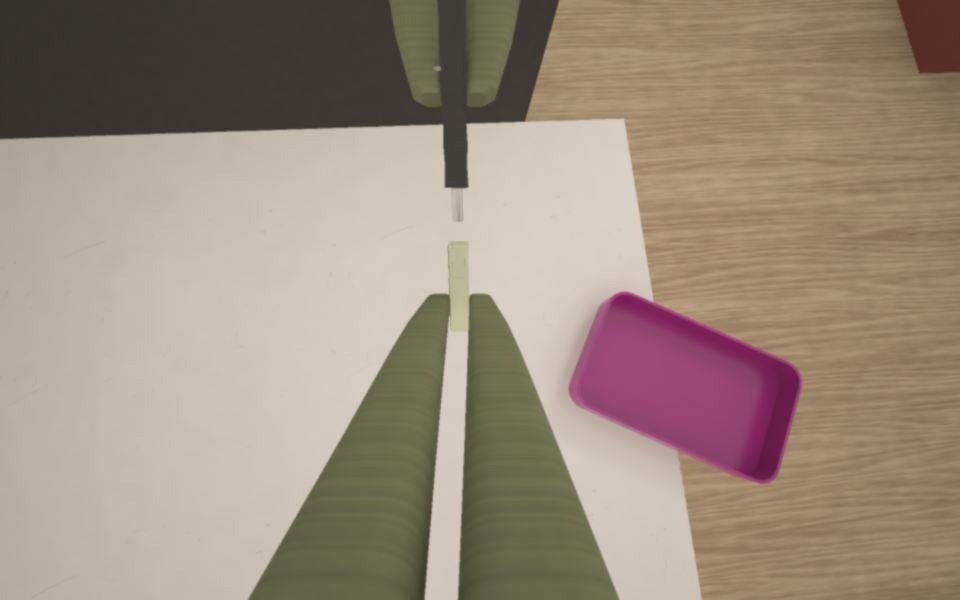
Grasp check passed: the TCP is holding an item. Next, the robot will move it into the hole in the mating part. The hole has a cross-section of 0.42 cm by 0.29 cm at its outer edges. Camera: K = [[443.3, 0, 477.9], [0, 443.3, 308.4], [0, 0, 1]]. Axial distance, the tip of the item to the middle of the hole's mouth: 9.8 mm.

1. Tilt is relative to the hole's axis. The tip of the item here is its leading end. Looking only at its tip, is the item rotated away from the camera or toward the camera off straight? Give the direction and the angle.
Toward the camera, 2°

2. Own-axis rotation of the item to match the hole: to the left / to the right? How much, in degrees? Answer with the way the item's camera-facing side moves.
Hard to tell from this view: somewhere between 3° left and 36° right. I'd look again from closer, or from another side.

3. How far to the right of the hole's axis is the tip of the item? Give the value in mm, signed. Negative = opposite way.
0.0

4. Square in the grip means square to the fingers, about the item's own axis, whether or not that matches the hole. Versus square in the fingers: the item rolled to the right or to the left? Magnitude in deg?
Can't tell exactly from this view: probably between 42° left and 2° left. I'd look again from closer, or from another side.

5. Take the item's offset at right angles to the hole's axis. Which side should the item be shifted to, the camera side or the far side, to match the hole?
The far side, 8.0 mm.
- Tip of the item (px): (457, 221)
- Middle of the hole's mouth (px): (458, 243)
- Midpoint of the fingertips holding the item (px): (453, 100)
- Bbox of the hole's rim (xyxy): [452, 241, 464, 244]
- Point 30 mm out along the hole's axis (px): (456, 149)
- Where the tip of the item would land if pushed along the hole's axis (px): (458, 250)
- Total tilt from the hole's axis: 2°
